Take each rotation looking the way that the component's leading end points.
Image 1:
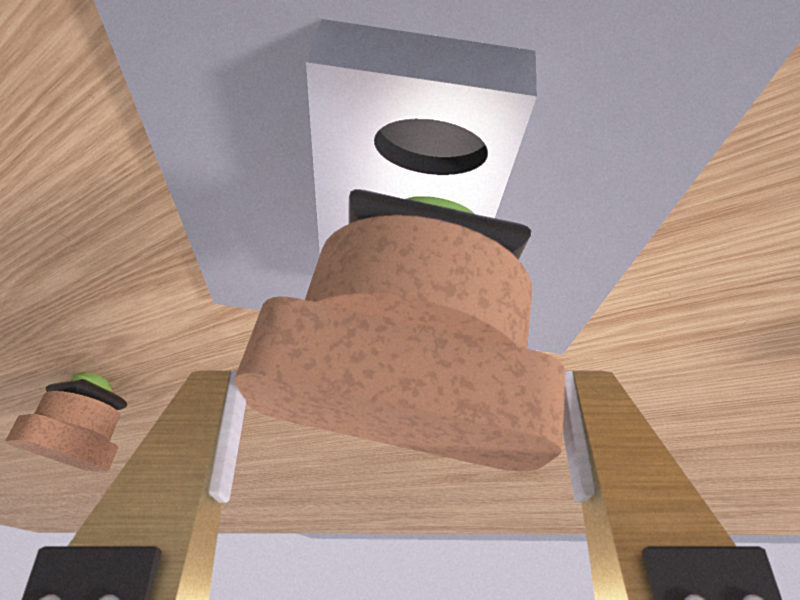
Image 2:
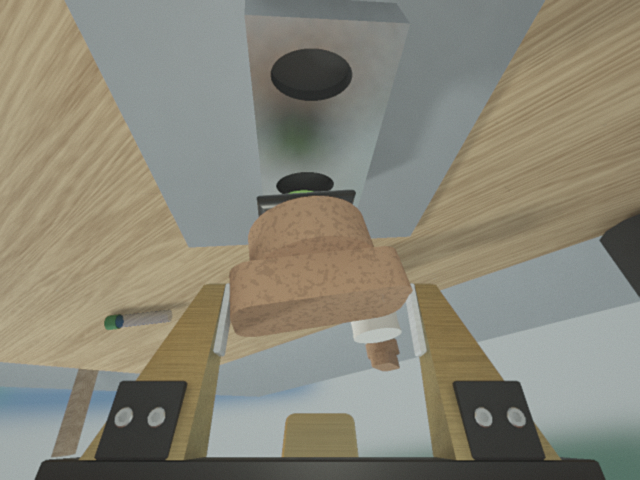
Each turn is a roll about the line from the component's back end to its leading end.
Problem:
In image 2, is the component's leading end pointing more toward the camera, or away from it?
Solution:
Away
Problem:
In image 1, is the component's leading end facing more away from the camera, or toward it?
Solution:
Away
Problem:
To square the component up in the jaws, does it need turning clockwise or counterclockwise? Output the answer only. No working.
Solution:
Counterclockwise
